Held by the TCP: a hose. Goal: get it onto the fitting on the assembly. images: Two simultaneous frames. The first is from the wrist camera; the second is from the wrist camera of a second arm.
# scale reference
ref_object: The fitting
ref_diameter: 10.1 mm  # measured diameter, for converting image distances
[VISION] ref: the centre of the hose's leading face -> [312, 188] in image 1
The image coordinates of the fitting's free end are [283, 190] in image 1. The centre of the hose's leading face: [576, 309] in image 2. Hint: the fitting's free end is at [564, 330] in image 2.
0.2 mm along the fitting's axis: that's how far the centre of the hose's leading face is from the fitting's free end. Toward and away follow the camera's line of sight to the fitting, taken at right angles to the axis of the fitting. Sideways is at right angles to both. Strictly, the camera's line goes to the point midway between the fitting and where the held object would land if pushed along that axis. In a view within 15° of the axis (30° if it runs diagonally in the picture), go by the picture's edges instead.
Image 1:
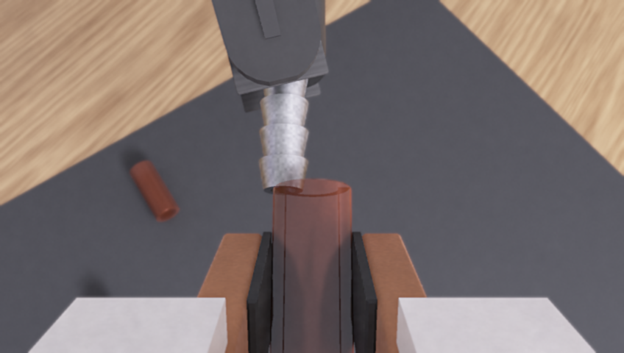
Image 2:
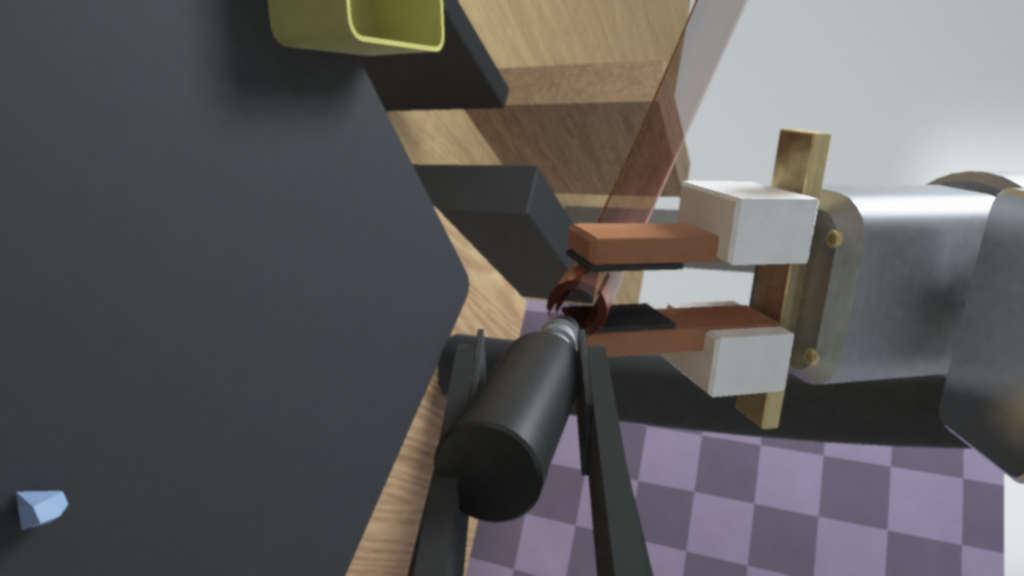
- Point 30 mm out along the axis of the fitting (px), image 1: [280, 348]
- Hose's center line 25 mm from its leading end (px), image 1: [311, 321]
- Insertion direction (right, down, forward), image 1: [0.00, -0.97, 0.26]
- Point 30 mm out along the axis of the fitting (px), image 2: [582, 296]
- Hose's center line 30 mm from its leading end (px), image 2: [593, 278]
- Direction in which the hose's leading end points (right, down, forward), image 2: [-0.25, 0.27, -0.93]
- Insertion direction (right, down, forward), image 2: [-0.25, 0.27, -0.93]
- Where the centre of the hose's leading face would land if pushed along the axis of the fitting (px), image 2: [576, 309]
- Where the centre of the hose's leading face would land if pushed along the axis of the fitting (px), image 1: [312, 187]
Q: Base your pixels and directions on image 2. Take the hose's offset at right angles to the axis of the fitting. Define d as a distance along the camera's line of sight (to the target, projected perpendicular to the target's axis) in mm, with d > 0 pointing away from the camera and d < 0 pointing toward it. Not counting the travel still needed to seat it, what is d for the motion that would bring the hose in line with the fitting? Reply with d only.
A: 6.3
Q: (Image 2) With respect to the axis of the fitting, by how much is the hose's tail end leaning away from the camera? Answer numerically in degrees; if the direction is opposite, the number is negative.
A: 0
